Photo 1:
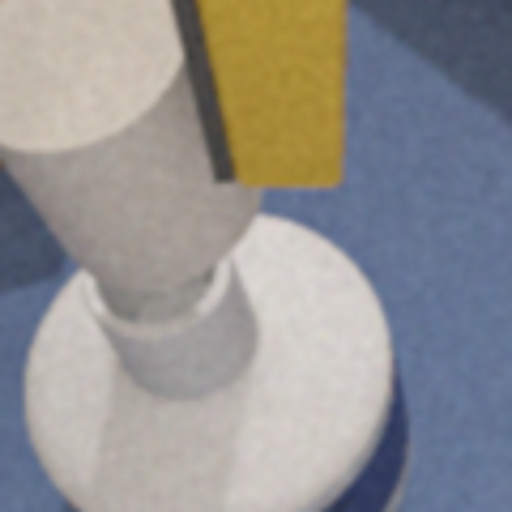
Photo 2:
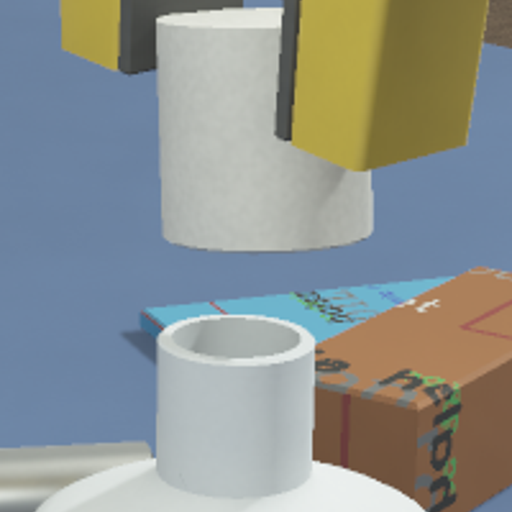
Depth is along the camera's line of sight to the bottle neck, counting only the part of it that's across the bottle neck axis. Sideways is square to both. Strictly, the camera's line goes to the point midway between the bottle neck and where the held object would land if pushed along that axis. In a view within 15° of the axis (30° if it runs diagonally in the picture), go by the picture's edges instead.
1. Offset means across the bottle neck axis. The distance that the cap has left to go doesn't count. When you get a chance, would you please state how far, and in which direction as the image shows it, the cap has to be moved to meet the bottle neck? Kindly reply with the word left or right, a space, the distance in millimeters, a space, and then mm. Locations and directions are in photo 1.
left 3.3 mm
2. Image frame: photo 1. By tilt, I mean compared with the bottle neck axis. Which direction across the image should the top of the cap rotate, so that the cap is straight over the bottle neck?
Right
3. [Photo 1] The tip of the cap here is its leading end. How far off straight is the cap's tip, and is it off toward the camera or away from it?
4.4°, toward the camera
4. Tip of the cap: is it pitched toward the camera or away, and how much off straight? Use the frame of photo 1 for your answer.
Toward, 4.4°
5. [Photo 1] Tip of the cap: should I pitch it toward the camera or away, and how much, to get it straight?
Away, 4.4°
